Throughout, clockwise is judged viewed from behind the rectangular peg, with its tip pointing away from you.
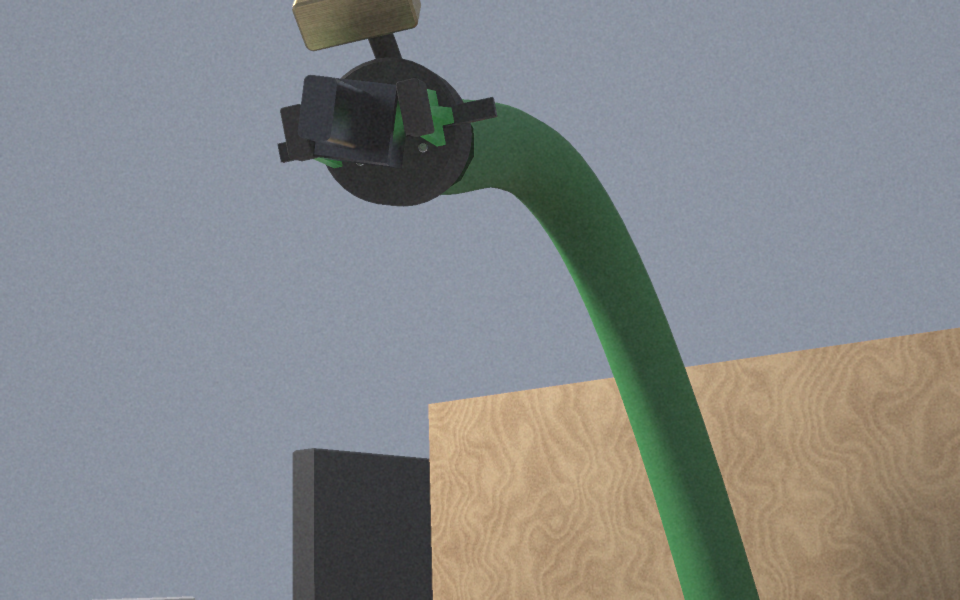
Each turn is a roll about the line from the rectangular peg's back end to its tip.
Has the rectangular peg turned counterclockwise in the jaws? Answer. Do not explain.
yes
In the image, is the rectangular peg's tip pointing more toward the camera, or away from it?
toward
